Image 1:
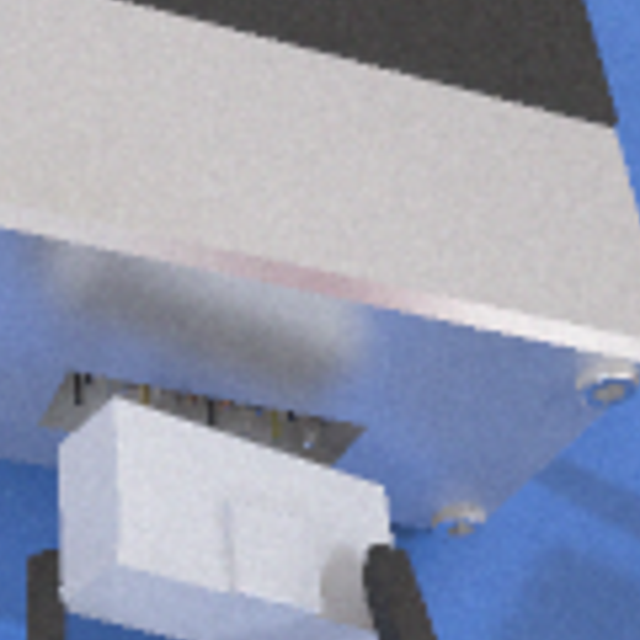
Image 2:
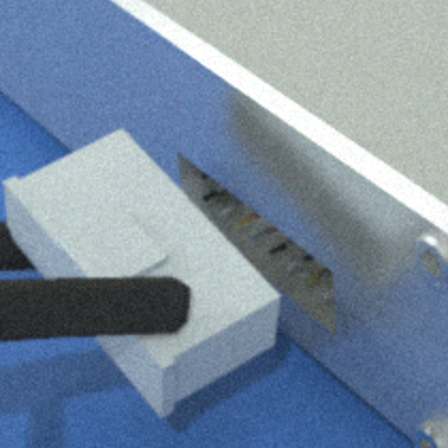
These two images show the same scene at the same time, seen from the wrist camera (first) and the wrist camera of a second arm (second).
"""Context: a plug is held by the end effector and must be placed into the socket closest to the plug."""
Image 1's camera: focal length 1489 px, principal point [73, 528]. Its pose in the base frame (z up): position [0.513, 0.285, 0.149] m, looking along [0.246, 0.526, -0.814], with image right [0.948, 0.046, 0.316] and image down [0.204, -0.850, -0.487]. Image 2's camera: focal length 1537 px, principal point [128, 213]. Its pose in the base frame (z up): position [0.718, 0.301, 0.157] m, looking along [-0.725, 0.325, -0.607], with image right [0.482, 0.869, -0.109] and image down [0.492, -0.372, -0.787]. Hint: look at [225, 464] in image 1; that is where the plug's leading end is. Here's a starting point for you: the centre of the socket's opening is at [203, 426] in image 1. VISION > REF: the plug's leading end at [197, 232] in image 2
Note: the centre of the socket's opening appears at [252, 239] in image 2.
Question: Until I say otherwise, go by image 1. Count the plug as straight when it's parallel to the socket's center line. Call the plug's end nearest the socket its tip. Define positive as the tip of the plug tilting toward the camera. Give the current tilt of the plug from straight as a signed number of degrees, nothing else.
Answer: 2
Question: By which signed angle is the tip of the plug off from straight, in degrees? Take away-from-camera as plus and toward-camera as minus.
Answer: -2°
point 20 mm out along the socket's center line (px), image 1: [215, 576]
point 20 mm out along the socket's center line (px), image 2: [137, 298]
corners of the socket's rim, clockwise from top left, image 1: [68, 370], [368, 425], [324, 475], [37, 426]
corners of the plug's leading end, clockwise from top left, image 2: [123, 127], [281, 295], [275, 343], [123, 178]
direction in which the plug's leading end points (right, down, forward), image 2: [0.82, -0.43, 0.37]
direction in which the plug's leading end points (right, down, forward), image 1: [-0.02, -0.88, 0.48]
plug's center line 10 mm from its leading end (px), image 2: [138, 264]
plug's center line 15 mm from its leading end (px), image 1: [235, 586]
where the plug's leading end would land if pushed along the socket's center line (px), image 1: [220, 398]
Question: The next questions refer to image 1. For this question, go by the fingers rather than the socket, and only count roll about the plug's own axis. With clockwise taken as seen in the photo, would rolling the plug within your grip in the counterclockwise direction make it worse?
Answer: No
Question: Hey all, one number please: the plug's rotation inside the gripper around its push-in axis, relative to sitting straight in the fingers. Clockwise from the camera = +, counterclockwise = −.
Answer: 32°
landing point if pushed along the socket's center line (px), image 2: [249, 207]
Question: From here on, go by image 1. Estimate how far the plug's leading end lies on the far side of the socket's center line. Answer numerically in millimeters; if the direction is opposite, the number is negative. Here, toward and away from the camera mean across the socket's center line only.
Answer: -5
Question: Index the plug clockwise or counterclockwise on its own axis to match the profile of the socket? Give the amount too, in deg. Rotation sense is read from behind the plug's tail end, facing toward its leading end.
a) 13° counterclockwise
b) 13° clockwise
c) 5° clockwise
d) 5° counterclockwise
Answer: a
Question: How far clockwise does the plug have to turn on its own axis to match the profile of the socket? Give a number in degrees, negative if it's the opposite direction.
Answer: -13
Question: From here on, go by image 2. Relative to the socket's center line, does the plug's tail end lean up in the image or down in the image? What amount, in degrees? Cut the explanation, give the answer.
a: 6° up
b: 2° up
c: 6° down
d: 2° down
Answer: d
